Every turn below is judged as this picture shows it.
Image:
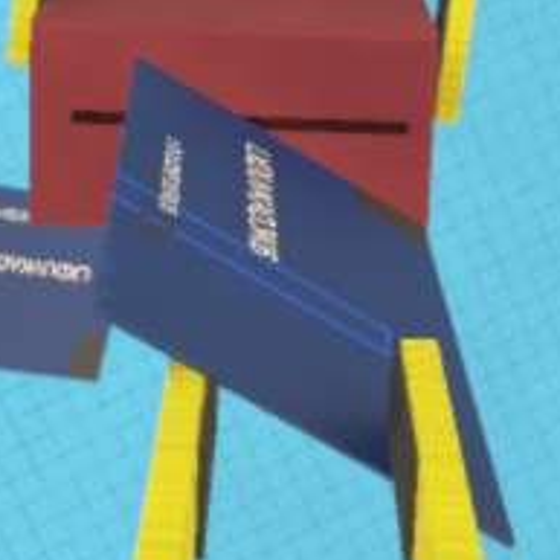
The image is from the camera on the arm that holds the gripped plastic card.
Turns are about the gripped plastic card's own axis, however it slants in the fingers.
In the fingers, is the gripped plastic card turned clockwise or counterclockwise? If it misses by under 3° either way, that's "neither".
Clockwise
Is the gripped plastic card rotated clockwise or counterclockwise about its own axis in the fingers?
Clockwise
